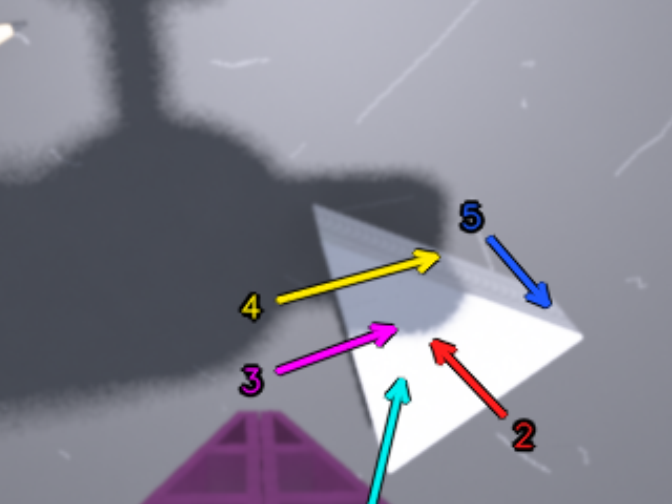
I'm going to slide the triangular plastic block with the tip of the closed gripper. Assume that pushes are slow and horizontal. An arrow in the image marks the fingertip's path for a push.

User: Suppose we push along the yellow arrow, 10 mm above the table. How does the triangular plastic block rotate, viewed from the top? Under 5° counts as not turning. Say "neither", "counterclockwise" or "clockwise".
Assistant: clockwise
